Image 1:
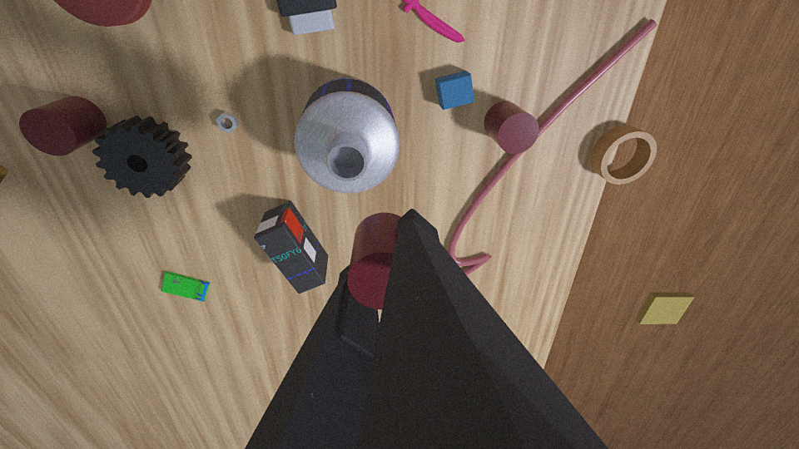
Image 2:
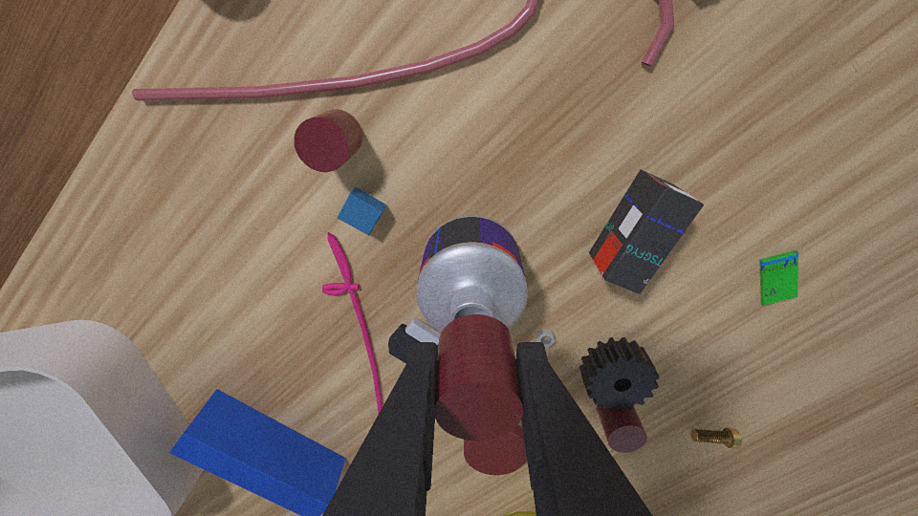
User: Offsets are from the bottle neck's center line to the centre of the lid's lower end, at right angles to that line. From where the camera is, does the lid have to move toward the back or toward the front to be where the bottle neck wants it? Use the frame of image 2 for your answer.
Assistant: back
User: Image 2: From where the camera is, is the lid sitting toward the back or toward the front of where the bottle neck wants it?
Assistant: front
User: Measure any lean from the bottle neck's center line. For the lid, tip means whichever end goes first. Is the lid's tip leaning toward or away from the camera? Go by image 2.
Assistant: It's leaning toward the camera.
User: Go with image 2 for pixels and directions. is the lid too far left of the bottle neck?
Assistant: no
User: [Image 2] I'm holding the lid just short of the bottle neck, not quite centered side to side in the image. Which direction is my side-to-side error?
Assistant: Rightward.
